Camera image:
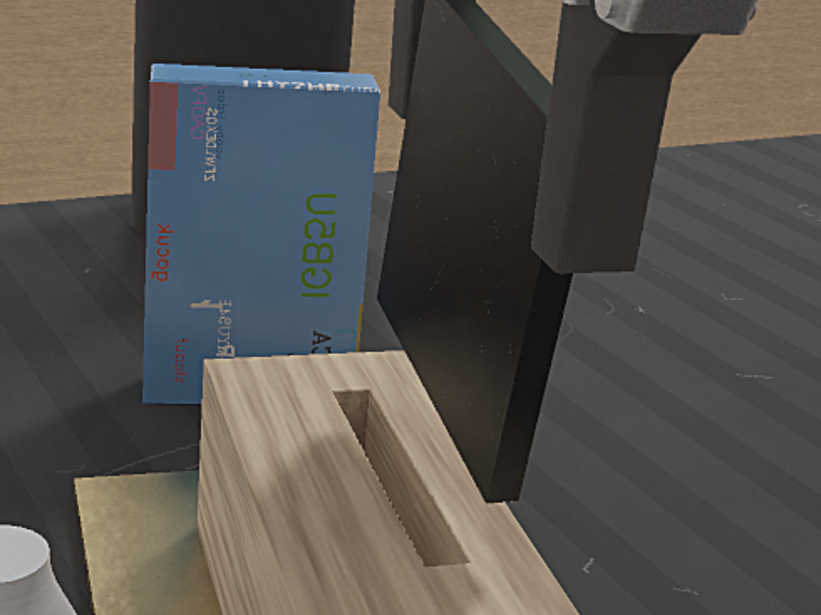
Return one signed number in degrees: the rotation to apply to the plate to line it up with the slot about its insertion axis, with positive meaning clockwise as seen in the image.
2
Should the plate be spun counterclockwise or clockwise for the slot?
Clockwise
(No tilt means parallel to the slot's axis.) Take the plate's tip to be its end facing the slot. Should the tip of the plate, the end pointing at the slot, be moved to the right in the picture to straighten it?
Yes
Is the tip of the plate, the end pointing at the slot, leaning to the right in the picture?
No
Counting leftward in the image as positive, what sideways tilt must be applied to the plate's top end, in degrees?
4°
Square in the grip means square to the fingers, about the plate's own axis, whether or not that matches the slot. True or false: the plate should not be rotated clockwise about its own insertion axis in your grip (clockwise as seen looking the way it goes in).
False
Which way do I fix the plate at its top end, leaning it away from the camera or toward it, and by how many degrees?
Away from the camera, 9°
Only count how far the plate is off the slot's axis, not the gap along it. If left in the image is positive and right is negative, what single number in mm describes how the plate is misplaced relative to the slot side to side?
-6.7 mm
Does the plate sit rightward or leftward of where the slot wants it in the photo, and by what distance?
Rightward, 6.7 mm
